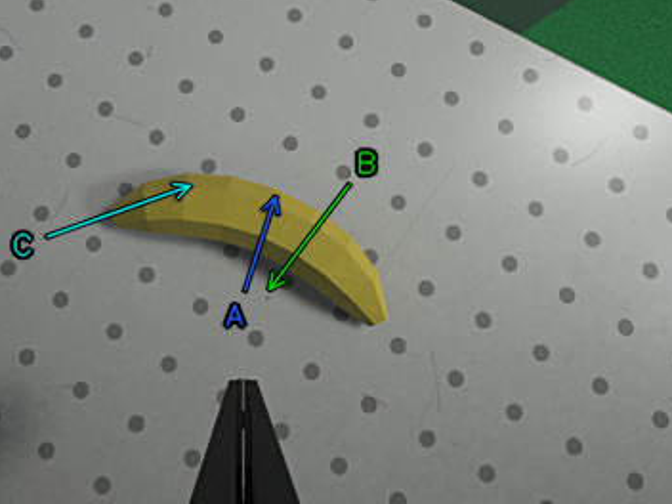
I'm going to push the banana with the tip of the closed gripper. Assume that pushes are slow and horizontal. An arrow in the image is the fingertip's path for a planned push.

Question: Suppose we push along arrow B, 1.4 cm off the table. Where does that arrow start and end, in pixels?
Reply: From (349, 184) to (269, 289)

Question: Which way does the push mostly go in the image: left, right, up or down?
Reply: down

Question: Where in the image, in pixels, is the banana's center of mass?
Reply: (258, 230)

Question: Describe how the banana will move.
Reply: It slides, and turns clockwise by about 40° (seen from above).
